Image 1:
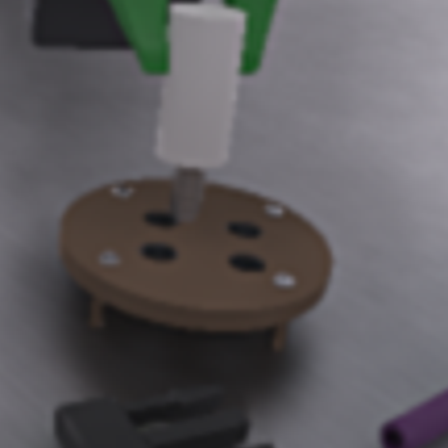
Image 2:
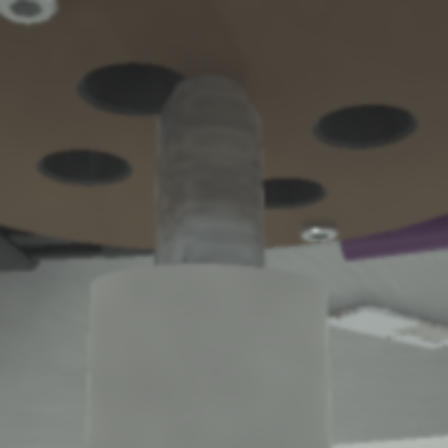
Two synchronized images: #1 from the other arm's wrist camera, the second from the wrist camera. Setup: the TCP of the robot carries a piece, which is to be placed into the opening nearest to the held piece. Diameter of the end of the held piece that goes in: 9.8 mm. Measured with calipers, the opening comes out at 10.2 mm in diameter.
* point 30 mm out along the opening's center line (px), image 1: (173, 124)
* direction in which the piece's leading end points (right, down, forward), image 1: [-0.03, 0.87, 0.49]
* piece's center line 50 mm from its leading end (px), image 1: (203, 57)
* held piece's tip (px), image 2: (208, 90)
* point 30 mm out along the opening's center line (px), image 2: (128, 404)
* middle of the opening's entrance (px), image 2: (135, 90)
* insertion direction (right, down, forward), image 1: [-0.03, 0.87, 0.49]
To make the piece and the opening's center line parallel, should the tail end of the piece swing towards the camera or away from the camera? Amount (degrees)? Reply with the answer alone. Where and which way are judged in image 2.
0°
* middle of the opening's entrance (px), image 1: (161, 218)
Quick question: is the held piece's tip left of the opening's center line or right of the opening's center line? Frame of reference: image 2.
right
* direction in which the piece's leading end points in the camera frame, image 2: [0.01, -0.93, 0.37]
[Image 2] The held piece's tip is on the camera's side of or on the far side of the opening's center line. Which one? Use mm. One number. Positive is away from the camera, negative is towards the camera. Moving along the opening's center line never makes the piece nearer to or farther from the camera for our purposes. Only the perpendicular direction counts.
-0.4
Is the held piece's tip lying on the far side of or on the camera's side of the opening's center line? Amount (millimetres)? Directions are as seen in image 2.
camera's side, 0.4 mm
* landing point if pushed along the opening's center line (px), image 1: (183, 217)
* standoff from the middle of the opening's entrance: 0.1 mm
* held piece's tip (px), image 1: (183, 217)
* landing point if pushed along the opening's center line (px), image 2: (208, 89)
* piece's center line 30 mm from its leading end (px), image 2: (210, 406)
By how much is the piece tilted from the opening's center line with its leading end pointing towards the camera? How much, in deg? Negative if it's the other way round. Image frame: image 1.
0
